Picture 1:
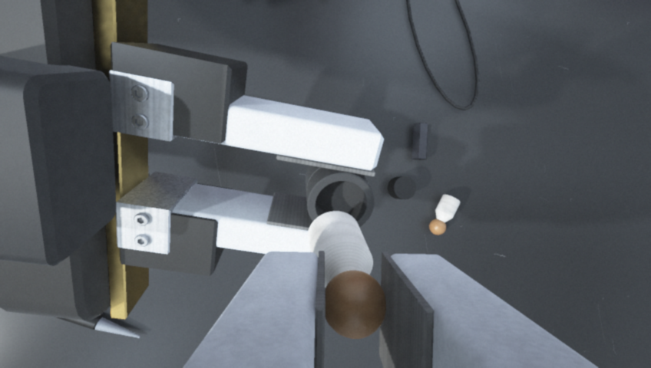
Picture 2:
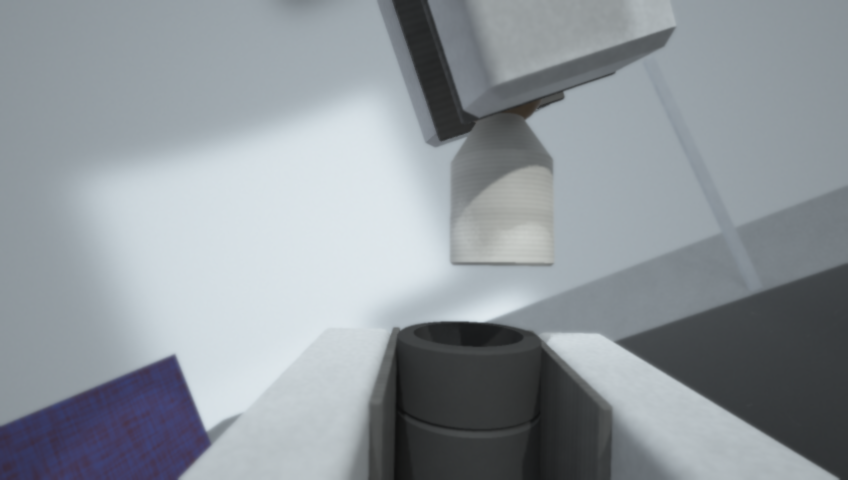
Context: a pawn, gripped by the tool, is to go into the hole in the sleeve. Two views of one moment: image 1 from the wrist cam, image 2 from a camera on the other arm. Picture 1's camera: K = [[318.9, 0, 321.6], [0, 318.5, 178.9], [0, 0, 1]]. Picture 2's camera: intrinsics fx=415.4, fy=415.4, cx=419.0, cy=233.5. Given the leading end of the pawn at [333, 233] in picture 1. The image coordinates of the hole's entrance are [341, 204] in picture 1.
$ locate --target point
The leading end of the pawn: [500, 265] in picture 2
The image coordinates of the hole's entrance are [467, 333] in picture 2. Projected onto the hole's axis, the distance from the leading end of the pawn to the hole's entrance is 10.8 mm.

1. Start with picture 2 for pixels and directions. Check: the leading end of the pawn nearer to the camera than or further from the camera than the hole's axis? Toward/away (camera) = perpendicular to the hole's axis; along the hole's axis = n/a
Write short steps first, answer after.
Picture 2: leading end at [500, 265], hole at [467, 333]
Picture 1: leading end at [333, 233], hole at [341, 204]
Let g be the gap along the axis, d the offset away from picture 2's camera, and s the offset to the right in picture 2
s ≈ 4.8 mm
In picture 2 it looks 10.1 mm out along the axis: 0.98 g + 0.2 d - 0.01 s = 10.1
In picture 1 it looks -4.5 mm across the axis (right is positive): 0.82 d - 0.57 s = -4.5
Solving: g = 10.8 mm, d = -2.2 mm
Answer: Nearer
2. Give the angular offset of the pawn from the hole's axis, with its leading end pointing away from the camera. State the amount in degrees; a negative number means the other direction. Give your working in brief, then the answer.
Leading end at [500, 265]
20 mm back along its center line: [500, 135]
If it were straight, that would be at [502, 133]
The difference has a component of 1.6 px further from the camera
At about 1.75 px/mm, that's 1.6 / 1.75 = 0.9 mm
Its back end leans asin(0.9 / 20) = 3° that way, so its leading end points nearer to the camera
Answer: -3
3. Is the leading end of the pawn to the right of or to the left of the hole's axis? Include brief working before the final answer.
Leading end at [500, 265], hole at [467, 333]
Gap along the axis ≈ 10.8 mm
Pushed straight in, it lands at [499, 338]
Its miss has a component of 31.8 px to the right
Scale that way ≈ 6.61 px/mm
Offset = 31.8 / 6.61 = 4.8 mm
Answer: Right
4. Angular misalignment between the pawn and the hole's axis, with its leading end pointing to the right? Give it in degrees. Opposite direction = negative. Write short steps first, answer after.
Leading end at [500, 265]
20 mm back along its center line: [500, 135]
If it were straight, that would be at [502, 133]
The difference has a component of 2.0 px to the left
At about 6.66 px/mm, that's 2.0 / 6.66 = 0.3 mm
Its back end leans asin(0.3 / 20) = 1° that way, so its leading end points to the right
Answer: +1
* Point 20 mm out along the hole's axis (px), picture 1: [350, 238]
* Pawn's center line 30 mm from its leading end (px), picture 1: [355, 309]
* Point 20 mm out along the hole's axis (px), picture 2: [470, 206]
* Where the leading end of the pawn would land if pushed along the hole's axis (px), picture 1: [330, 215]
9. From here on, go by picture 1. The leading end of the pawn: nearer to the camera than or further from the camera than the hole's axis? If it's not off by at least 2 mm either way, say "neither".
Further
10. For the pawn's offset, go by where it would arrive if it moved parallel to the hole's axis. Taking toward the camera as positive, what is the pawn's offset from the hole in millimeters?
-2.9 mm
